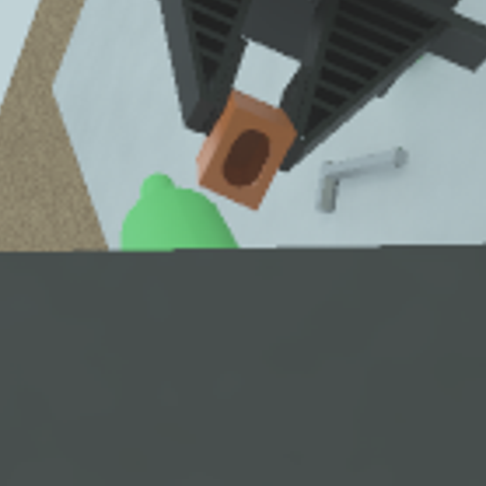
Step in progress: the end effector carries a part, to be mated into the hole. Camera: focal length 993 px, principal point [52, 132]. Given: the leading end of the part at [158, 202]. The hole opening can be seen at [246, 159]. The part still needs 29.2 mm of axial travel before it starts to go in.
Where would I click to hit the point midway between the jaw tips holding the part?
[195, 291]
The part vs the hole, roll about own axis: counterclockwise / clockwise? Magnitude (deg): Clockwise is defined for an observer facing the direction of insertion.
27 degrees counterclockwise
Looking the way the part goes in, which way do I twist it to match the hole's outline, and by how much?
Clockwise, 27°
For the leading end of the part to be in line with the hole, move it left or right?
Right
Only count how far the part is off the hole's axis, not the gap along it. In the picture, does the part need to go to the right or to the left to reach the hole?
It needs to go to the right.
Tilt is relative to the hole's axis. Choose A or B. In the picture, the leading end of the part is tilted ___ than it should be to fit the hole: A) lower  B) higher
B
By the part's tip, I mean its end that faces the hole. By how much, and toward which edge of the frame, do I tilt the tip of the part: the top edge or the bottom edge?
4° toward the bottom edge
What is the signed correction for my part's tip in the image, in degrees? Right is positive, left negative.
9°
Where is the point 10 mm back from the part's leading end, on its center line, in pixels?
[167, 226]
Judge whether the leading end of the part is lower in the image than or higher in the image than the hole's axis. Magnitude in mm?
0.5 mm lower
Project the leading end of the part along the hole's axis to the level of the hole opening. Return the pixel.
[161, 159]
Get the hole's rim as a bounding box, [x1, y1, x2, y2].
[222, 130, 271, 188]
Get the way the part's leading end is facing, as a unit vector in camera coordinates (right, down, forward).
[-0.02, -0.26, 0.97]
